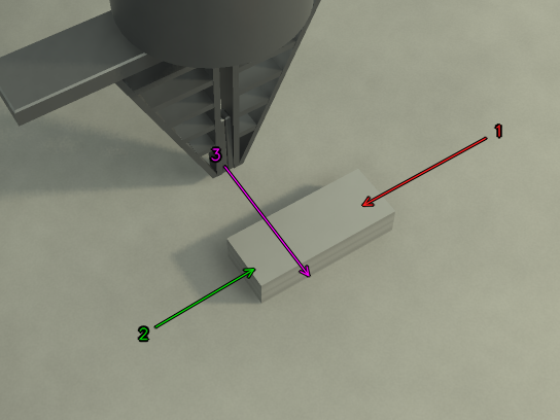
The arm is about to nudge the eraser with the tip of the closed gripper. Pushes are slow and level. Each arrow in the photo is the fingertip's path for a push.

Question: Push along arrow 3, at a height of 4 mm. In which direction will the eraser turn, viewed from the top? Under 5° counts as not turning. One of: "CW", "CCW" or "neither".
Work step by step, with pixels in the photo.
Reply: The push goes from (224, 166) to (308, 275).
In the photo, it goes mostly down.
The center of mass is at (311, 234).
The push's line passes left of the center of mass.
Pushing down, left of the center of mass, turns it counterclockwise.
Answer: CCW
